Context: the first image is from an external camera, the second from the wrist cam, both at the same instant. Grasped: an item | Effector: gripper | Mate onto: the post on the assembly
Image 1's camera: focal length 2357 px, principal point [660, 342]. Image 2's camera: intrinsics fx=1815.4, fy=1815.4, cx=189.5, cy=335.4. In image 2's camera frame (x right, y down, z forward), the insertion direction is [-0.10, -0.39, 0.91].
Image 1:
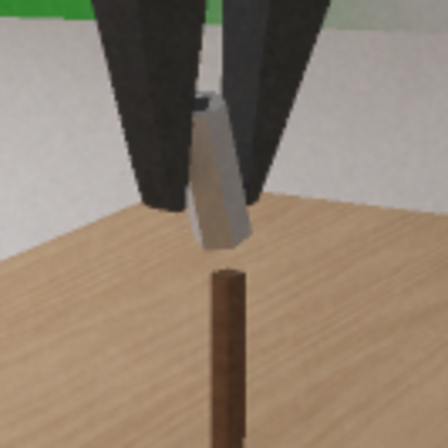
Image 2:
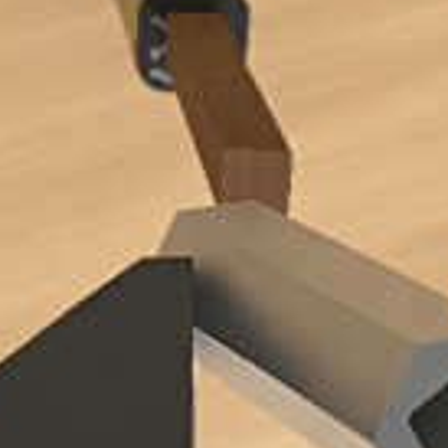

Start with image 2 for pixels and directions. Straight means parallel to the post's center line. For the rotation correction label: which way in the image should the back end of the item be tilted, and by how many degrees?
Left, 20°

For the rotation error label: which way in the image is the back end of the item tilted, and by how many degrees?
Right, 20°

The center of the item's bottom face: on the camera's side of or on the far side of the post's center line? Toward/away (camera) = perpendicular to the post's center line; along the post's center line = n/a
far side

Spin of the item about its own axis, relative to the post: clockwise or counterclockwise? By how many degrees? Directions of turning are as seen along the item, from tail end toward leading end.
counterclockwise, 34°

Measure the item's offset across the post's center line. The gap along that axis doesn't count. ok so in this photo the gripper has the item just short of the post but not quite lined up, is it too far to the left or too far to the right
too far to the left
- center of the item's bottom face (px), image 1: [223, 236]
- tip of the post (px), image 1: [228, 272]
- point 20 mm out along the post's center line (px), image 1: [229, 193]
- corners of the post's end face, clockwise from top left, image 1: [210, 272], [228, 268], [247, 272], [229, 277]
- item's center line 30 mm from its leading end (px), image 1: [200, 131]
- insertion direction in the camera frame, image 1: [-0.06, 0.96, 0.28]
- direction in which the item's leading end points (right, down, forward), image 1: [0.07, 0.81, 0.58]
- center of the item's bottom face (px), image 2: [214, 274]
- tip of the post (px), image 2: [255, 183]
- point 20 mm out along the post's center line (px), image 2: [290, 263]
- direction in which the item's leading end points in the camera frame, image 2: [-0.44, -0.30, 0.85]
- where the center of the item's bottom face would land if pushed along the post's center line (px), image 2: [205, 245]
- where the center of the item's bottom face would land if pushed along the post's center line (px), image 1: [223, 265]

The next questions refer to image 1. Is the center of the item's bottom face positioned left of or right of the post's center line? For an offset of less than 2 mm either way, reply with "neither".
neither

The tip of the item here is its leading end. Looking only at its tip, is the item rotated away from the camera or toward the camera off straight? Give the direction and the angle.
Away from the camera, 18°

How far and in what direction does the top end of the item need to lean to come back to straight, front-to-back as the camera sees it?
18° away from the camera
